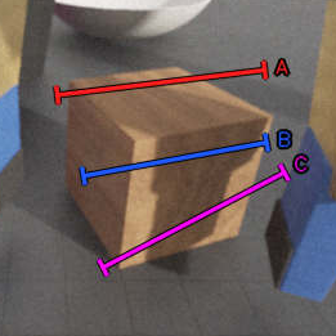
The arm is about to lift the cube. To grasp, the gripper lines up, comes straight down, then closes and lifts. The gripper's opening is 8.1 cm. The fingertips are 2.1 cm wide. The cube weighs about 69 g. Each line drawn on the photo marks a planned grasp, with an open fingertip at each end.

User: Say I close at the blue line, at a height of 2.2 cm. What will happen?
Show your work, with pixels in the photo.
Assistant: Open fingertips: (83, 176) and (266, 142)
Way in: clear.
The fingers overlap it by 2.7 cm from their tips.
Width at the pads: 4.8 cm
Once gripped, the pads press on it head-on.
Weight: about 69 g
Center of mass: (151, 156), 0.1 cm horizontally from the middle of where it's gripped
The pads can hold that.
Answer: It's held firmly, and lifts cleanly.
